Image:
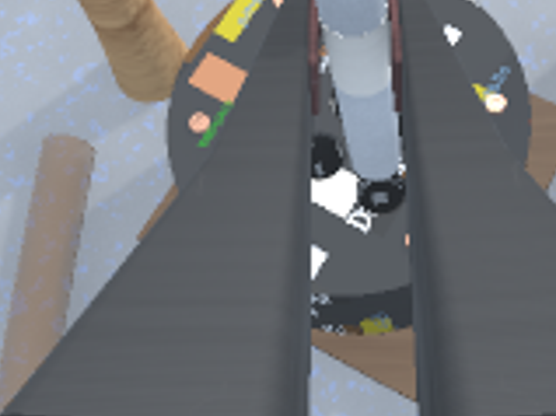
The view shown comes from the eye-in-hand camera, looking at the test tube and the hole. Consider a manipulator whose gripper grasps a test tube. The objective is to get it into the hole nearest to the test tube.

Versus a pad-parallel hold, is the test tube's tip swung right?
yes
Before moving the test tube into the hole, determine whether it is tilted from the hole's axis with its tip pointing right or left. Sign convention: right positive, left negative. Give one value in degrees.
-0.4
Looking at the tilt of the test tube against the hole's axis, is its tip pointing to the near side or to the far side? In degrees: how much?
0.0°
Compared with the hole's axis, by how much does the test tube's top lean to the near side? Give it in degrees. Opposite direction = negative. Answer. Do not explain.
0.0
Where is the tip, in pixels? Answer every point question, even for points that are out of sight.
(376, 158)
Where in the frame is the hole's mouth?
(380, 189)
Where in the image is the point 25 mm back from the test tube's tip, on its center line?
(368, 109)
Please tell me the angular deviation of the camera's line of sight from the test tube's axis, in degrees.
20.1
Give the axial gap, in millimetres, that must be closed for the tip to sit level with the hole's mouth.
18.6 mm
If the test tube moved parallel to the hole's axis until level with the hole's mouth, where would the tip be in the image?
(381, 188)
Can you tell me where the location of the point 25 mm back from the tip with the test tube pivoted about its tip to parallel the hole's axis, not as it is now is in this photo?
(367, 109)
